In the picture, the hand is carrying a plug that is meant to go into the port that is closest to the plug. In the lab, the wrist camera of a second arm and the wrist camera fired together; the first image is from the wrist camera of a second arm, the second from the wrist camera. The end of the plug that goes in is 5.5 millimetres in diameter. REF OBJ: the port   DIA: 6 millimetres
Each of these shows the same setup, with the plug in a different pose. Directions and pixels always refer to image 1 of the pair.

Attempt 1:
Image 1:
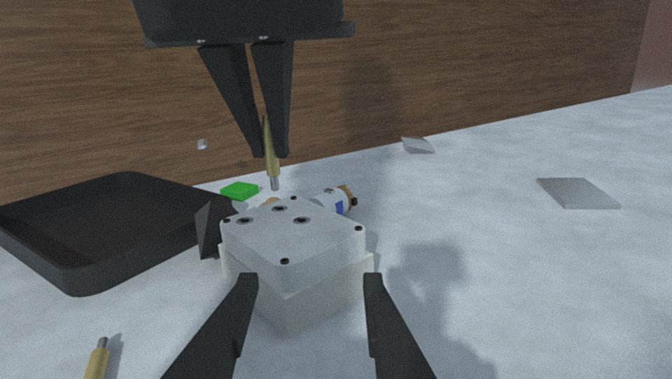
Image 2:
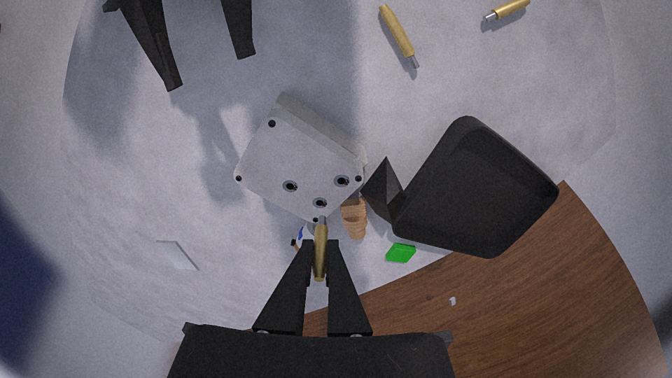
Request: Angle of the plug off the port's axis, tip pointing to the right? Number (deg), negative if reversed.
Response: 0
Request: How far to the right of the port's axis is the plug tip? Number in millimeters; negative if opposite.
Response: -1.3
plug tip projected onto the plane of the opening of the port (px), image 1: x=277, y=207

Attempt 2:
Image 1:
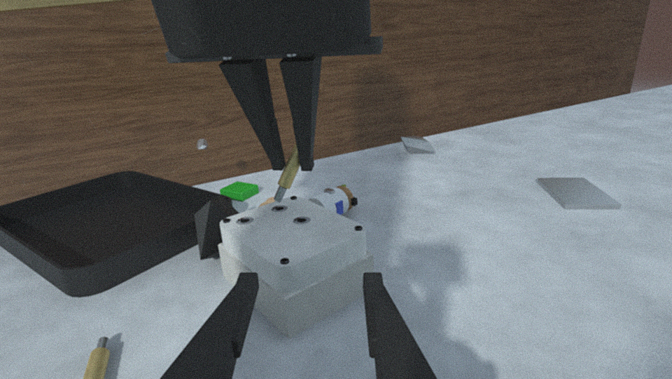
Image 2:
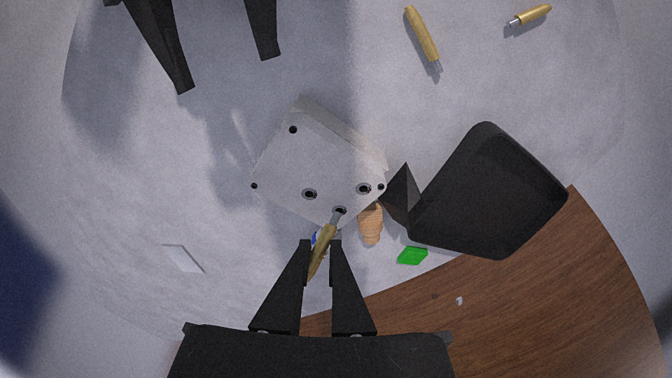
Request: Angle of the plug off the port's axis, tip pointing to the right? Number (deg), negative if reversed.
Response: -29
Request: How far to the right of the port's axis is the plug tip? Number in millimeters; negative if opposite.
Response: -1.1
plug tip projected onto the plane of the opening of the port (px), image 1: x=278, y=212

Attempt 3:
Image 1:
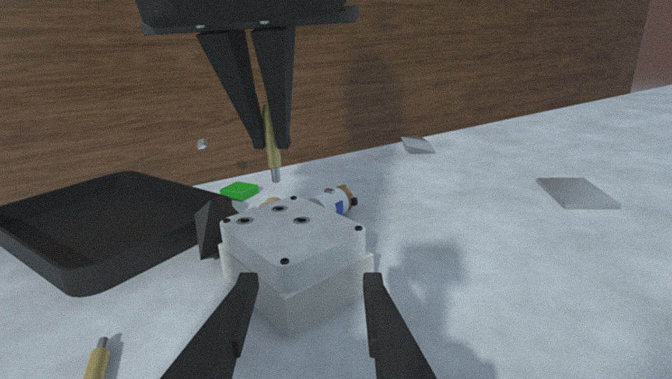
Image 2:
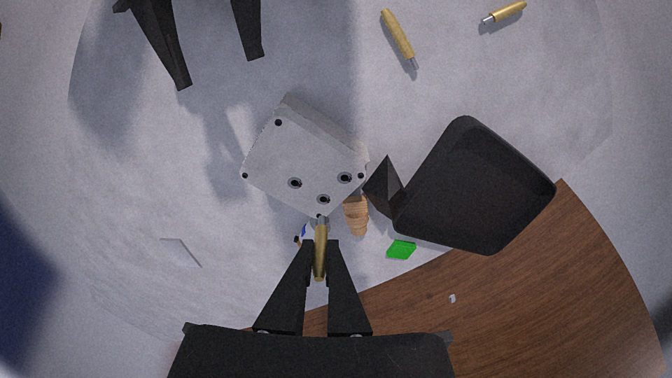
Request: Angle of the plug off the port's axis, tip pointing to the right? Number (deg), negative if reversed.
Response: 0
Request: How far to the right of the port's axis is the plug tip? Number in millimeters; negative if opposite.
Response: 0.0
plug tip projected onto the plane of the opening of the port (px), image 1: x=279, y=208

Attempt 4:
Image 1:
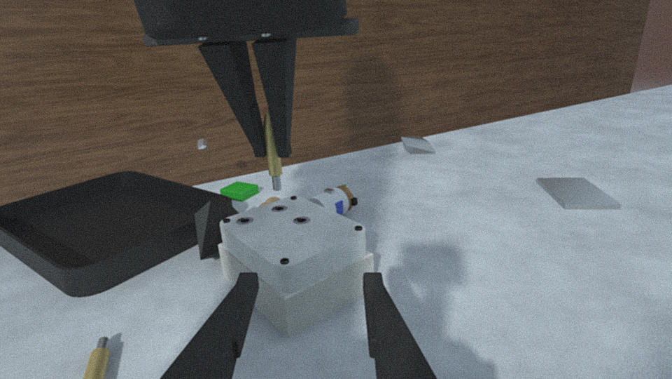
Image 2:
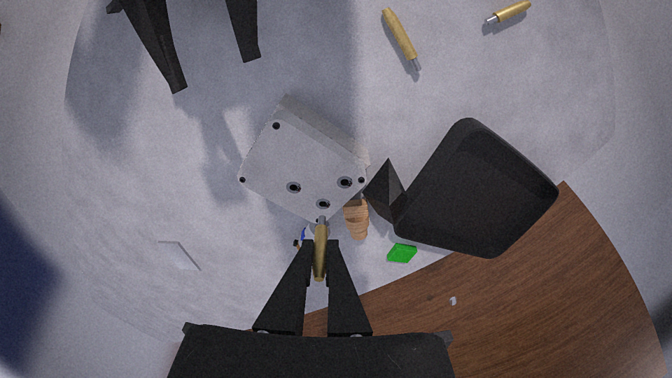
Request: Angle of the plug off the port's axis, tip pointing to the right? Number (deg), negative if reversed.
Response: 0
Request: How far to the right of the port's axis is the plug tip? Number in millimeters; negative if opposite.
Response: 0.0
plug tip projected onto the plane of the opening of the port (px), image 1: x=279, y=208
